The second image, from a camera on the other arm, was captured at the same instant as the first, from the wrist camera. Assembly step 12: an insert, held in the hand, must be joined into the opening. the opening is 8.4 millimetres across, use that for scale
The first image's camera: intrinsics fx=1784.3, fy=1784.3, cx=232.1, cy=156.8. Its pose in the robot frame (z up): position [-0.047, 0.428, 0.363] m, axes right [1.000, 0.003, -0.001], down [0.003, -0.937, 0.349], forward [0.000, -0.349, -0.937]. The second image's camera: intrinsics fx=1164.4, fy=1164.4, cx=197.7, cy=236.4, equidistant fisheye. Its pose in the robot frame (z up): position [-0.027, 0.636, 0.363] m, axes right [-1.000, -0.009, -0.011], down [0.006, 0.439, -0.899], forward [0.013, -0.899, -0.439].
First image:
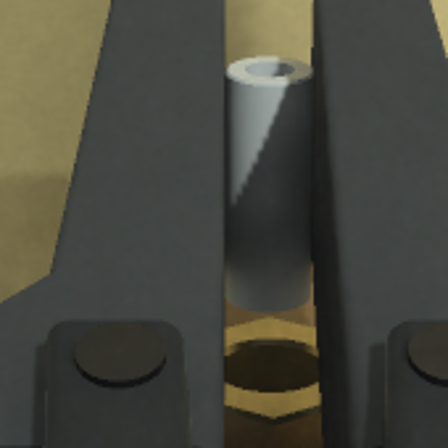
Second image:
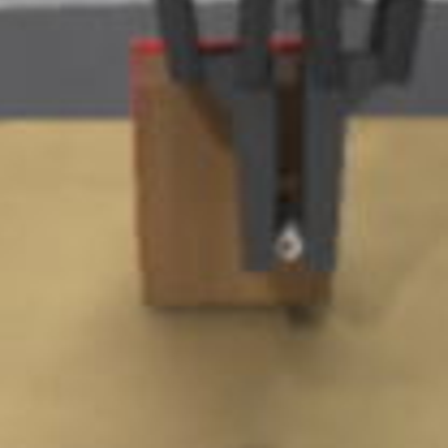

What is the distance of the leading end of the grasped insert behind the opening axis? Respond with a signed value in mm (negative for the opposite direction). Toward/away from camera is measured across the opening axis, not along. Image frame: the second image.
-0.8
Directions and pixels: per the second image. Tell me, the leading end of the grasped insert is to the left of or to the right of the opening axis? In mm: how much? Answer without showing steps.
0.4 mm right
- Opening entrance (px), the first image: (271, 364)
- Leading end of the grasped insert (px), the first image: (267, 293)
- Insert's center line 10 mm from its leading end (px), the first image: (269, 170)
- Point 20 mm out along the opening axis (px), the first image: (272, 120)
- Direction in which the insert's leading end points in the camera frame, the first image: [0.00, 0.94, 0.35]
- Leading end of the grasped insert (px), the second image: (283, 215)
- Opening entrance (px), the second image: (280, 207)
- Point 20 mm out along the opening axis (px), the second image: (286, 242)
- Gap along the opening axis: 6.4 mm
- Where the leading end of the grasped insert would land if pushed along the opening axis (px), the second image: (282, 205)
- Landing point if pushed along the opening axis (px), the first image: (267, 369)
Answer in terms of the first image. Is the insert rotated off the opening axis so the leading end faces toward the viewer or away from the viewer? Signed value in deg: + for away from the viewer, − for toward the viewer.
0
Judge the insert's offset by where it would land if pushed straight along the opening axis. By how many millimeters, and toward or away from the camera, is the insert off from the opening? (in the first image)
0.8 mm toward the camera.
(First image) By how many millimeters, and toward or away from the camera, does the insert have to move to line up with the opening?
0.8 mm away from the camera.
